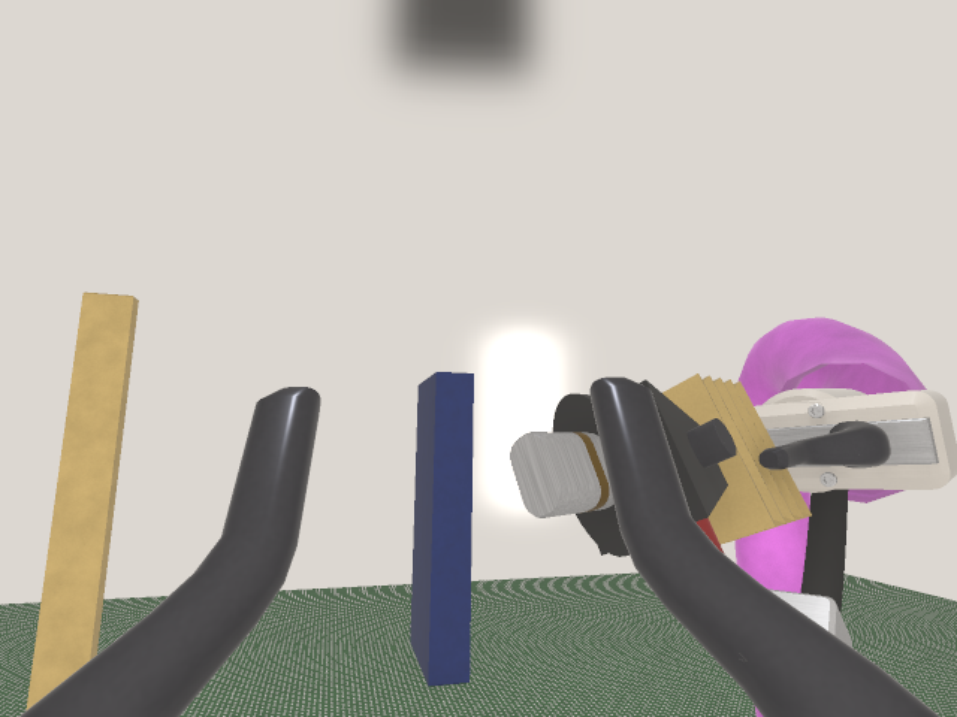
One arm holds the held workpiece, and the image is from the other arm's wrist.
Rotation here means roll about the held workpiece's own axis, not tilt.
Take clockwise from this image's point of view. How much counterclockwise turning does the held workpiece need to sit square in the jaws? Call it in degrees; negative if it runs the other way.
-20
